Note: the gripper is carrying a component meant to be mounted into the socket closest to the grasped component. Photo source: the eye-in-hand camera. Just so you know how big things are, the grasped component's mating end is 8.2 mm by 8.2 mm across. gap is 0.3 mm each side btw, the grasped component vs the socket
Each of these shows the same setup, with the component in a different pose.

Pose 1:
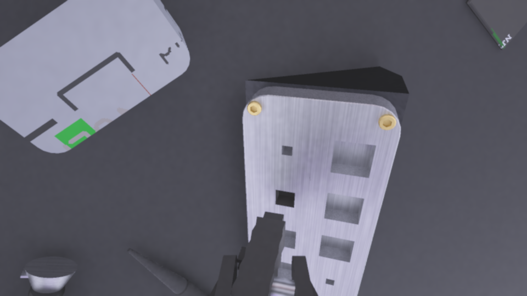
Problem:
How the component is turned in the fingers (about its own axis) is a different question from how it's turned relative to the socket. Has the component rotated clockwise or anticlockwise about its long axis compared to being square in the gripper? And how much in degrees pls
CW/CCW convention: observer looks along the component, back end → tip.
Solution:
0 degrees
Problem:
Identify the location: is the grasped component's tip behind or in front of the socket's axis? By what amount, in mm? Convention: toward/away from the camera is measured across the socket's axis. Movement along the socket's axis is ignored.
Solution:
Behind, 4.4 mm
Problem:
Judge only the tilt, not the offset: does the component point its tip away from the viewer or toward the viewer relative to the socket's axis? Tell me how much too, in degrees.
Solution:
0 degrees
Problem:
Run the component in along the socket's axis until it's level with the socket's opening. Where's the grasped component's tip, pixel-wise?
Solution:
(279, 204)

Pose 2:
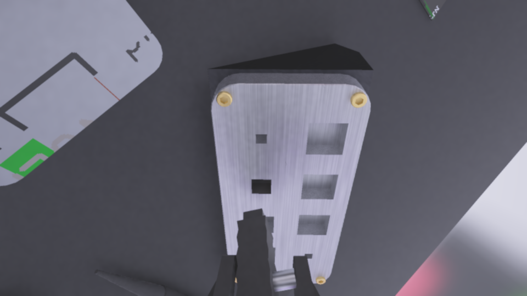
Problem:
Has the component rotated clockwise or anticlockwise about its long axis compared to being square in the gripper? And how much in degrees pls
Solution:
Anticlockwise, 13 degrees
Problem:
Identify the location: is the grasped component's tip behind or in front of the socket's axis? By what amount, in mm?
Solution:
Behind, 7.7 mm
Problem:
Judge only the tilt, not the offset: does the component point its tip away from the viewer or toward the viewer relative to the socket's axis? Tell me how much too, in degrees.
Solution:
0 degrees
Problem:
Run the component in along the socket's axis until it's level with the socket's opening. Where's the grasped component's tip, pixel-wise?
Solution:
(255, 198)

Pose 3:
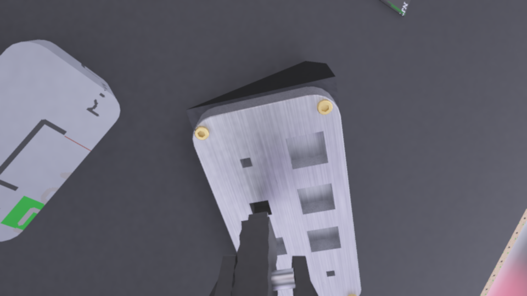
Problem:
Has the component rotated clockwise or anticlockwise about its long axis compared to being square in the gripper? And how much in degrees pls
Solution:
Anticlockwise, 14 degrees
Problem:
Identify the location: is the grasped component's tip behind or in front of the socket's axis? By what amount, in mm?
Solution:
0.0 mm
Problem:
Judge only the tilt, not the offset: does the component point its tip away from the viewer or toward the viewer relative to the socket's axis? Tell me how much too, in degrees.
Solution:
0 degrees
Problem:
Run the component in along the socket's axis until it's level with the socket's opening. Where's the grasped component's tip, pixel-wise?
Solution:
(260, 209)

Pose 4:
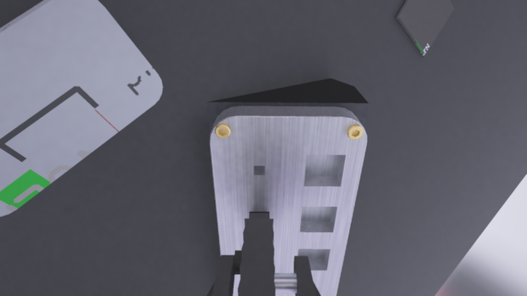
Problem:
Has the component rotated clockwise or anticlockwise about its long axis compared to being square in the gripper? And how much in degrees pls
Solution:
0 degrees
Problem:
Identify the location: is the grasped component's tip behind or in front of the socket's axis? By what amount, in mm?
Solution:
0.0 mm
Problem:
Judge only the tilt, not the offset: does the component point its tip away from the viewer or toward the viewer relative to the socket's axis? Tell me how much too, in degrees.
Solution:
0 degrees
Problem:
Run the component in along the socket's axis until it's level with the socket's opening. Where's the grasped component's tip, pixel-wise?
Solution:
(259, 219)

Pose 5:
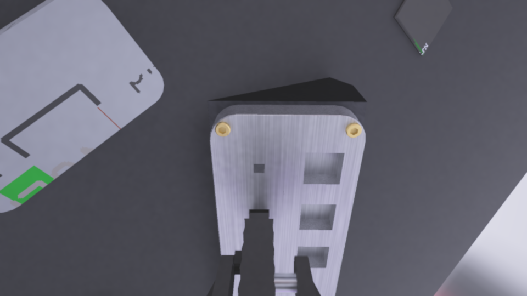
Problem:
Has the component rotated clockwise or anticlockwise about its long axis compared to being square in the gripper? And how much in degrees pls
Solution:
0 degrees
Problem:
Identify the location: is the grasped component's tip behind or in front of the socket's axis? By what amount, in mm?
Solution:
0.0 mm
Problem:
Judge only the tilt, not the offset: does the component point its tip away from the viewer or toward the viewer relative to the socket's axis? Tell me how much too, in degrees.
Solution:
0 degrees
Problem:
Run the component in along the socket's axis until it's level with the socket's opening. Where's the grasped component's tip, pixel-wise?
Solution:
(259, 217)

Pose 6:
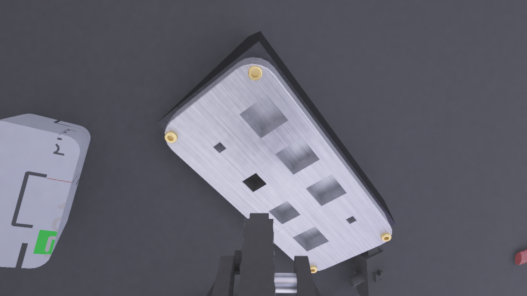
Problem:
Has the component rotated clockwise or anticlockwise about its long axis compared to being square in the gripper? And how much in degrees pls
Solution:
0 degrees
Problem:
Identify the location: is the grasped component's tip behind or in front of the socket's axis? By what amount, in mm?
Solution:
Behind, 2.8 mm
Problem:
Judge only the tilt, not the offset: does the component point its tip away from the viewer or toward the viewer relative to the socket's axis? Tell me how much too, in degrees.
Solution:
Away, 3 degrees
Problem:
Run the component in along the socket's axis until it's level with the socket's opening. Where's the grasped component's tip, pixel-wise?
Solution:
(260, 187)

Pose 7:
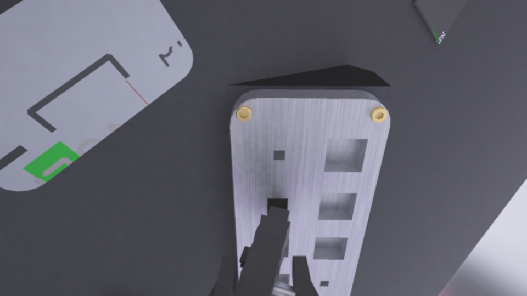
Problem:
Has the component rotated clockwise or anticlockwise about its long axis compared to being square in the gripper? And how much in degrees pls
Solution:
0 degrees
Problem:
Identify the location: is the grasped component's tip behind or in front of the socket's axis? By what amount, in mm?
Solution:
Behind, 1.2 mm
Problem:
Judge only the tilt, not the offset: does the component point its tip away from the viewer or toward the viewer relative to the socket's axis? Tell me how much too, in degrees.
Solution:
Toward, 14 degrees
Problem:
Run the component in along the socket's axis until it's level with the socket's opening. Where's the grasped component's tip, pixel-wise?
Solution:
(279, 208)

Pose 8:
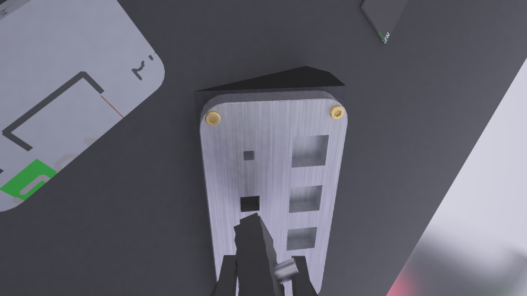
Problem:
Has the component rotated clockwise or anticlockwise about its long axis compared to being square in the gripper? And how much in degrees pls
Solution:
Anticlockwise, 23 degrees
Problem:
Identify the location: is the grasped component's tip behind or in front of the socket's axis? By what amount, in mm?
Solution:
Behind, 4.0 mm
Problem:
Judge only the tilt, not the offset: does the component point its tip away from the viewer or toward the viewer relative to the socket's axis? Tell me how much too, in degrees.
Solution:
Away, 3 degrees
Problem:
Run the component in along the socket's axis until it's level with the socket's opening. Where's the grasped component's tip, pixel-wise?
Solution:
(250, 210)
